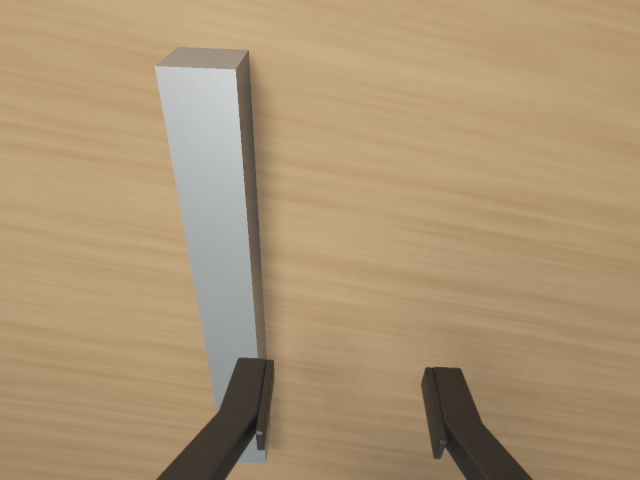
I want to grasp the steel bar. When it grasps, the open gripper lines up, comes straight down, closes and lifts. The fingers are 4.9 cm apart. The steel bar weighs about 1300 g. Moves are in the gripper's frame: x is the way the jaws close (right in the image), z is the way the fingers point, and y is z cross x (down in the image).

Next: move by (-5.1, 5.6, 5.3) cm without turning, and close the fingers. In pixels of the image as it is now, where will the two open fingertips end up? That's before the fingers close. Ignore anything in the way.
(188, 348) and (286, 352)

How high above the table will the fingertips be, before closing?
2.8 cm

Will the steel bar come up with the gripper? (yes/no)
no
